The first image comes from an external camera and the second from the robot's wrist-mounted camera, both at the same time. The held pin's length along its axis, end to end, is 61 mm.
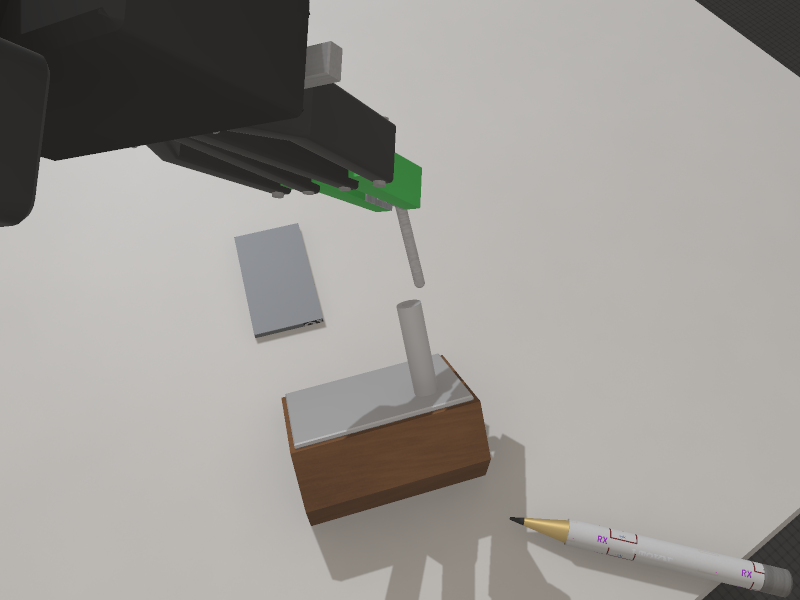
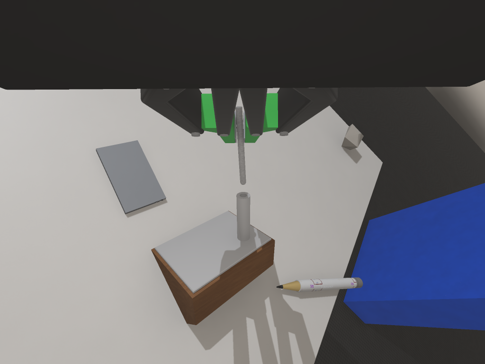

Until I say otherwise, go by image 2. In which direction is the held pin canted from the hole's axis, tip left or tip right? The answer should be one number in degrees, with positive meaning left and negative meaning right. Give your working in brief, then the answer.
Tip at (243,184)
50 mm back along its center line: (239,123)
If it were straight, that would be at (242,122)
The difference has a component of 3.3 px left
At about 1.39 px/mm, that's 3.3 / 1.39 = 2.4 mm
Its tail end leans asin(2.4 / 50) = 3° that way, so its tip points right
=> -3
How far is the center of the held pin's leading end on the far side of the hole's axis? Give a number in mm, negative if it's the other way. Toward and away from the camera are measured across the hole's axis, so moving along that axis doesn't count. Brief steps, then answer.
Image 2: tip at (243,184), hole at (243,195)
Image 1: tip at (420,287), hole at (408,303)
Let g be the gap along the axis, d the offset away from image 2's camera, and s the offset to the right in image 2
s ≈ 0.0 mm
In image 2 it looks 8.8 mm out along the axis: 0.86 g + 0.51 d = 8.8
In image 1 it looks 6.6 mm across the axis (right is positive): 0.55 d + 0.83 s = 6.6
Solving: g = 3.1 mm, d = 12.0 mm
=> 12.0
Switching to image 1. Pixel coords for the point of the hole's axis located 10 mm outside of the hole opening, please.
(404,281)
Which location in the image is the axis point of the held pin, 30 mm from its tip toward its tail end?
(404,222)
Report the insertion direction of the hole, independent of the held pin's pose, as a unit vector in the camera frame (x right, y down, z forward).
[0.19, 0.94, 0.27]
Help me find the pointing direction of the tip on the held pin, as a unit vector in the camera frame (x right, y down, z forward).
[0.24, 0.94, 0.25]
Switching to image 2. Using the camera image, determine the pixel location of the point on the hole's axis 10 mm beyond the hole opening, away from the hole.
(243,183)
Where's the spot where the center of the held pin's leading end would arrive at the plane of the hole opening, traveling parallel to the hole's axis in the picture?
(243,187)
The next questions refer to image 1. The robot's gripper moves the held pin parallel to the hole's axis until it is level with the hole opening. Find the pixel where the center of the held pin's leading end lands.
(422,294)
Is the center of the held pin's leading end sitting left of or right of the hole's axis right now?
Right
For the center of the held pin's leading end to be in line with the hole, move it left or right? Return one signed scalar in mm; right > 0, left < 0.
-6.5
